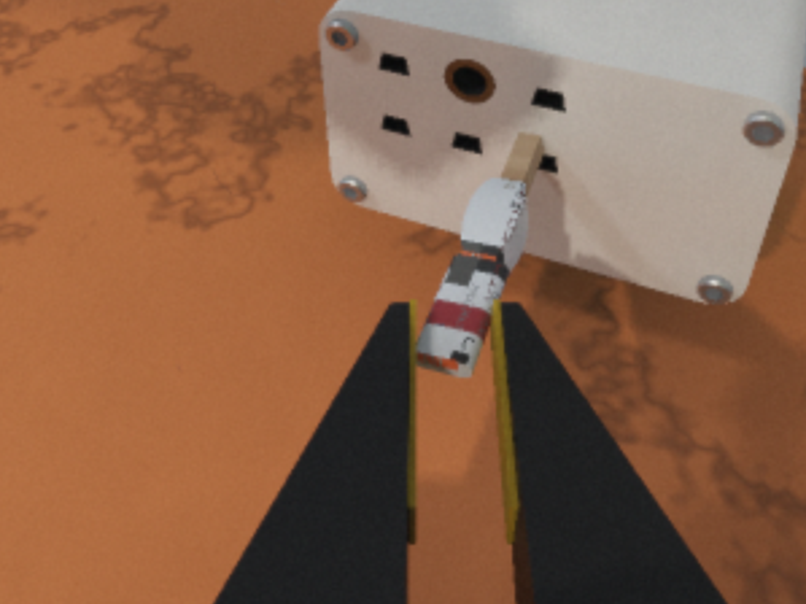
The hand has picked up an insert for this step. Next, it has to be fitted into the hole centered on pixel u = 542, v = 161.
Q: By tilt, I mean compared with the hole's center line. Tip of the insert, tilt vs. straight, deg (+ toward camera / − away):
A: 2.5°

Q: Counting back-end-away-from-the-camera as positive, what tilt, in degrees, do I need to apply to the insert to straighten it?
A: -2.5 degrees

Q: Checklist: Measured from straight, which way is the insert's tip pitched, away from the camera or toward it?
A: The tip is pitched 2.5° toward the camera.

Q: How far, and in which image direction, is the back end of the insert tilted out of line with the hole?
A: 1.7° to the right

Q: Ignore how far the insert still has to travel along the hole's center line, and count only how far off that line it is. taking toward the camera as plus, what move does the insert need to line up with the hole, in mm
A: -4.3 mm

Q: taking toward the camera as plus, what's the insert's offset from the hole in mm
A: +4.3 mm

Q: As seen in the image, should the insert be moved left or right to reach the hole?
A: Right

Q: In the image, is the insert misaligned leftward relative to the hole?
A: Yes
